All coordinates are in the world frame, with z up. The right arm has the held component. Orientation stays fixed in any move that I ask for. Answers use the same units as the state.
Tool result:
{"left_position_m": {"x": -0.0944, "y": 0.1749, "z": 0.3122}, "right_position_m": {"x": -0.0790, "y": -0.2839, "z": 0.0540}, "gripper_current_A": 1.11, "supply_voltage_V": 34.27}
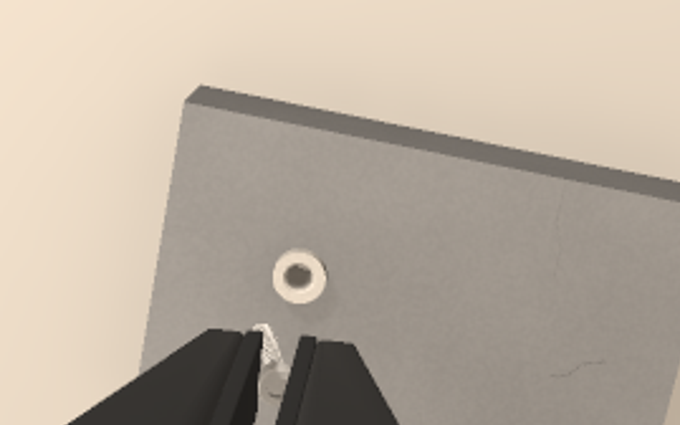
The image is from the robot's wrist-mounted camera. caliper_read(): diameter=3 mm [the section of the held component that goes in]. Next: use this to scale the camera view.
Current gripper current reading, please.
1.11 A

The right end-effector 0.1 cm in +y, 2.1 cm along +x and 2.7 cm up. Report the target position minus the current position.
{"x": 0.0210, "y": 0.0010, "z": 0.0270}
